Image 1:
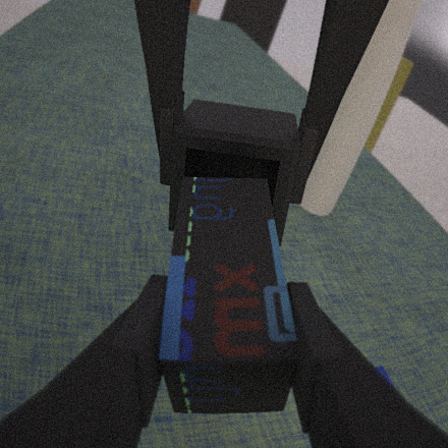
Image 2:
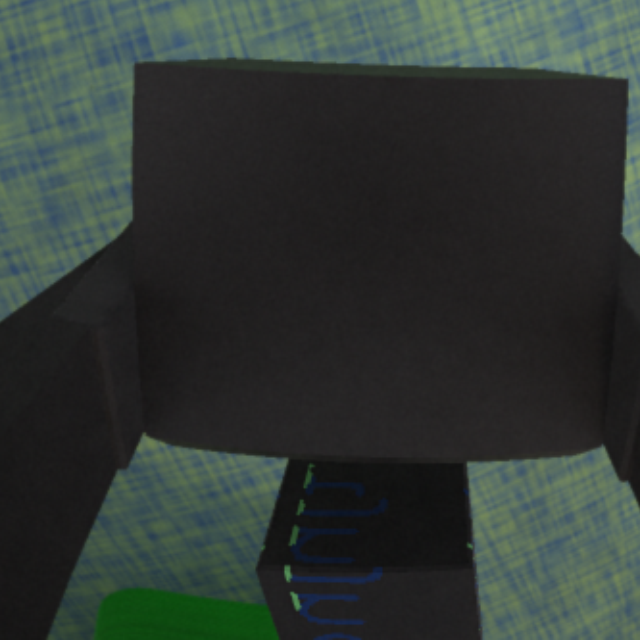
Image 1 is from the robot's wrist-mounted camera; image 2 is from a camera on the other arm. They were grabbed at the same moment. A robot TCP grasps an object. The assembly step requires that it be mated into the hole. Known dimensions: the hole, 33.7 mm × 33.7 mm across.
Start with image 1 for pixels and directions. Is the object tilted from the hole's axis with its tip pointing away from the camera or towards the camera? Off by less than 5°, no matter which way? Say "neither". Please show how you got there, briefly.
If it were straight, the object would be seen about 31° from end-on
It's seen about 38° from end-on
Its rear end leans 38 - 31 = 7° away from the camera, so its tip points towards the camera
So: towards

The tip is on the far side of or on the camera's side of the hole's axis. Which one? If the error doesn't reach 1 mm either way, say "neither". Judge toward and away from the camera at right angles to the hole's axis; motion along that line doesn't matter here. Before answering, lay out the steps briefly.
Image 1: tip at (223, 210), hole at (228, 196)
Image 2: tip at (369, 503), hole at (371, 376)
Let g be the gap along the axis, d the offset away from image 1's camera, and s the offset to the right in image 1
s ≈ -0.3 mm
In image 1 it looks 4.8 mm out along the axis: 0.48 g + 0.88 d = 4.8
In image 2 it looks 18.2 mm out along the axis: 0.9 g - 0.44 d - 0.03 s = 18.2
Solving: g = 18.1 mm, d = -4.4 mm
So: camera's side

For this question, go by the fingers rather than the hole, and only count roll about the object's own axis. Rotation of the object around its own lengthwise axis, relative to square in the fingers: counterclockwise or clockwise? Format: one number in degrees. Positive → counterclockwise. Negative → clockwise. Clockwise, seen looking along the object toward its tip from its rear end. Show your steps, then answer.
Across its tip, its midline runs from (185, 209) to (261, 210)
Square in the fingers, that would run from (185, 209) to (261, 211)
So it's rolled about 0°
So: 0

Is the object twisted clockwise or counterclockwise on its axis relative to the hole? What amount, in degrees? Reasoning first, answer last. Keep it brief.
Across its tip, its midline runs from (185, 209) to (261, 210)
Matched to the hole, that would run from (185, 207) to (261, 213)
So it's rolled about 4° counterclockwise
So: 4° counterclockwise

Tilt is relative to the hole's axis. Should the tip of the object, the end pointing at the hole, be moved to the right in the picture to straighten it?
Yes

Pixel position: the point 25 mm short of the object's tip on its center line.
(224, 265)

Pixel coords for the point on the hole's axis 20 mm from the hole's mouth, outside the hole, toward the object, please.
(221, 224)

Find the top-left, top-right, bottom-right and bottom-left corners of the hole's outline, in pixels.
(186, 147), (280, 161), (266, 239), (181, 226)

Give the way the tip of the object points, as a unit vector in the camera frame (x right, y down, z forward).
[-0.10, -0.48, 0.87]

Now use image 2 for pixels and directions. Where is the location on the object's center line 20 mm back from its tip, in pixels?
(387, 593)

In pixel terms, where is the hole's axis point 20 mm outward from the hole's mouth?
(369, 496)

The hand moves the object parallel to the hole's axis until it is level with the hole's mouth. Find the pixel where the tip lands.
(371, 391)

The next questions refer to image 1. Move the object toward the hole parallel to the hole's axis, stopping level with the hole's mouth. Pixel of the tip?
(229, 185)
